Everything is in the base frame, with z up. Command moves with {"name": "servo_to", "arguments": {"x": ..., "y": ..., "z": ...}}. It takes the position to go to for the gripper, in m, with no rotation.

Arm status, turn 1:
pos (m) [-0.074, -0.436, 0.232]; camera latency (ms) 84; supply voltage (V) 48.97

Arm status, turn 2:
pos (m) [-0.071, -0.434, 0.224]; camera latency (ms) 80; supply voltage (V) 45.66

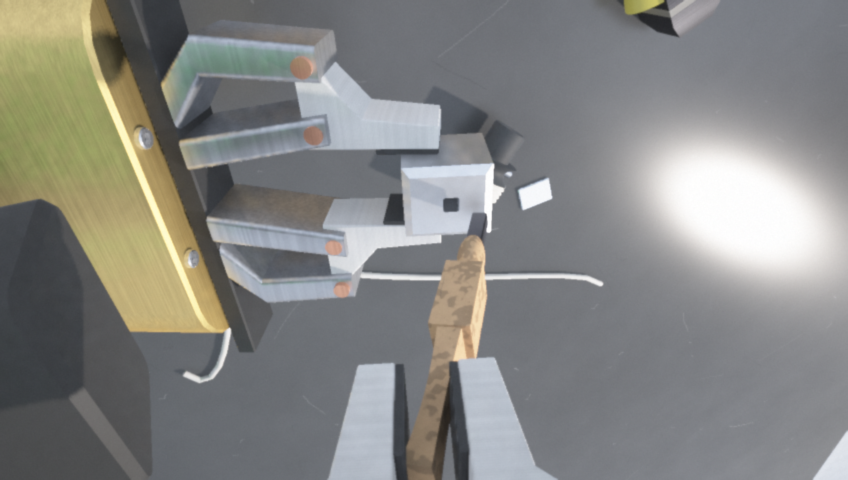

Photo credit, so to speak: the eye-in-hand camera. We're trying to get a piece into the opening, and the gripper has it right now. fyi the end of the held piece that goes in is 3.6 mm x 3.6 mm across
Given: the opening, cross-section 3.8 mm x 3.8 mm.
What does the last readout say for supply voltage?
45.66 V

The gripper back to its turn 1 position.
{"name": "servo_to", "arguments": {"x": -0.074, "y": -0.436, "z": 0.232}}

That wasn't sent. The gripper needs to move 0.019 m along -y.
{"name": "servo_to", "arguments": {"x": -0.071, "y": -0.453, "z": 0.224}}
